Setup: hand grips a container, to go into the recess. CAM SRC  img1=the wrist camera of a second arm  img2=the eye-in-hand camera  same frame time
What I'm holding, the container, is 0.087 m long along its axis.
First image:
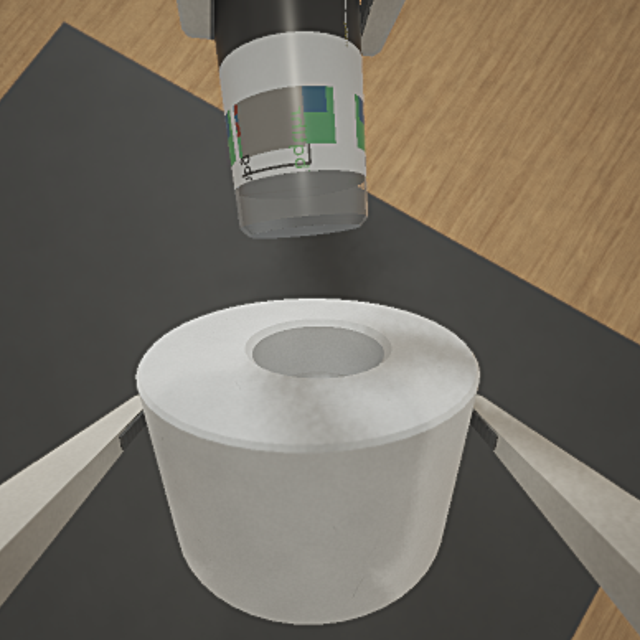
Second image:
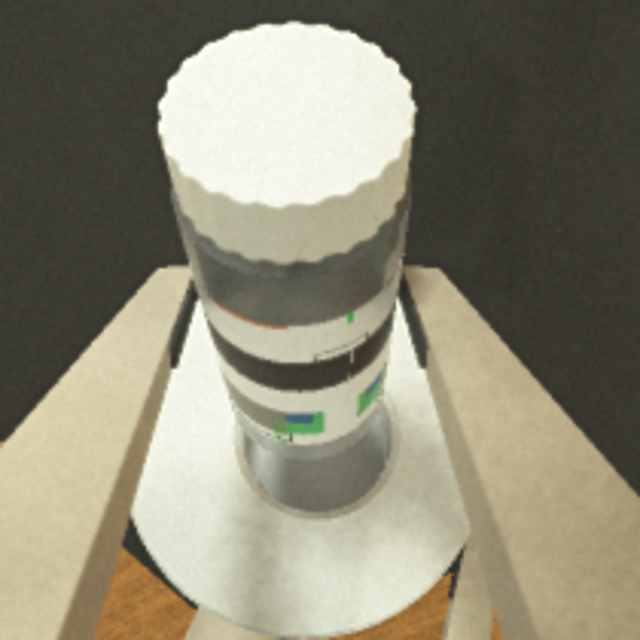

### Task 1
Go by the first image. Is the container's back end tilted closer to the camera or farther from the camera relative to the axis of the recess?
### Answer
farther

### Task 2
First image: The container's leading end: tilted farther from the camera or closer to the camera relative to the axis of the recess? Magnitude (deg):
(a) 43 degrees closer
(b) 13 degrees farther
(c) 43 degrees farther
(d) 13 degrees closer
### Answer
d

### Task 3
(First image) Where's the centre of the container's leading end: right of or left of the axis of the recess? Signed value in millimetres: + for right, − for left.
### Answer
-4

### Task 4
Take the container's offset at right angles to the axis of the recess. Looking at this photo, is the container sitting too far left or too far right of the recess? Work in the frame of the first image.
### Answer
It's sitting too far left.

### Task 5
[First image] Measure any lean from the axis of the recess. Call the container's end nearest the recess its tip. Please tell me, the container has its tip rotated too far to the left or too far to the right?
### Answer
Too far to the right.

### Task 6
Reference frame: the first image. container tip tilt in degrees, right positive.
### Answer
5

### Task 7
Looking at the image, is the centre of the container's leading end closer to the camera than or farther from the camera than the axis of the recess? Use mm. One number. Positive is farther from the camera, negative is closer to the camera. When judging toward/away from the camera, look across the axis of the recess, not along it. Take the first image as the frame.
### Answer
5

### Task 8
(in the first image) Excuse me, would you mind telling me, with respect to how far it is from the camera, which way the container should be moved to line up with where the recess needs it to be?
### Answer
Nearer the camera
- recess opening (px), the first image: (317, 343)
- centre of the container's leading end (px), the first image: (304, 231)
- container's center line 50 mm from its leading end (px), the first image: (284, 4)
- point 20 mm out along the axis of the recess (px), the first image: (317, 277)
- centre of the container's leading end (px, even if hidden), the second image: (306, 388)
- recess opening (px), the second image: (316, 432)
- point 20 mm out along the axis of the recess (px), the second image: (315, 420)
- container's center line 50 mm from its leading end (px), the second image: (297, 265)
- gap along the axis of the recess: 31 mm
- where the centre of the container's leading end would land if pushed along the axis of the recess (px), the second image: (309, 410)
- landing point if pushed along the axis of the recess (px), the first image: (306, 338)
